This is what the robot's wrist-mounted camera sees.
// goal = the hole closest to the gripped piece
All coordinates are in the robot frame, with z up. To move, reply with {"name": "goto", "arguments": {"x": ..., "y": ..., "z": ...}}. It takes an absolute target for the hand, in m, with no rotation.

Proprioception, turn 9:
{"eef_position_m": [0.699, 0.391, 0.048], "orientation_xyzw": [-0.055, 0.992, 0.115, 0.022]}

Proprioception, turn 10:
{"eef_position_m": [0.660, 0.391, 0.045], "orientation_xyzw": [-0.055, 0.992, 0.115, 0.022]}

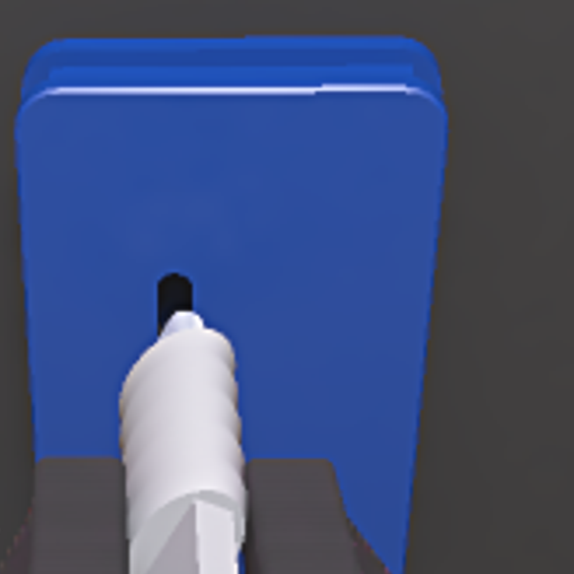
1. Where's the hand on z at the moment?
0.045
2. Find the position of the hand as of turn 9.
[0.699, 0.391, 0.048]
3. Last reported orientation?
[-0.055, 0.992, 0.115, 0.022]
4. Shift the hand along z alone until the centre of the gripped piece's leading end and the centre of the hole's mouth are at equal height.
{"name": "goto", "arguments": {"x": 0.660, "y": 0.391, "z": 0.039}}
